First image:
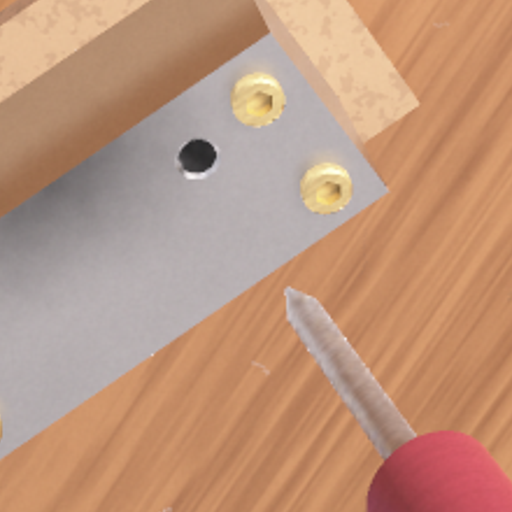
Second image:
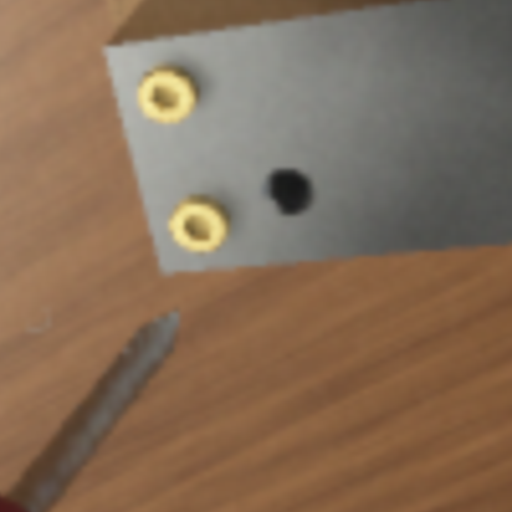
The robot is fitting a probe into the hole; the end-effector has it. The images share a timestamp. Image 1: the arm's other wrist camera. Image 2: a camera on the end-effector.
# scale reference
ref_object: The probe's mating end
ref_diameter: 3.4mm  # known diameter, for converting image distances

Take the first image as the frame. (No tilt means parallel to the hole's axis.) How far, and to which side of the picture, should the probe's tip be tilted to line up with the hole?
6.8° to the right

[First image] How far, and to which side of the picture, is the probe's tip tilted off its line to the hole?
6.8° to the left

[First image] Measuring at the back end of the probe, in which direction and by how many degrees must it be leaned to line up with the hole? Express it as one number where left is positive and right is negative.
+6.8°

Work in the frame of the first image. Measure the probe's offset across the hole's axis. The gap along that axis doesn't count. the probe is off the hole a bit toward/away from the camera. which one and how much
away, 1.0 mm

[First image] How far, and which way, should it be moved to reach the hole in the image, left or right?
3.7 mm left

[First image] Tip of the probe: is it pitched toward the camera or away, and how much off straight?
Away, 2.3°
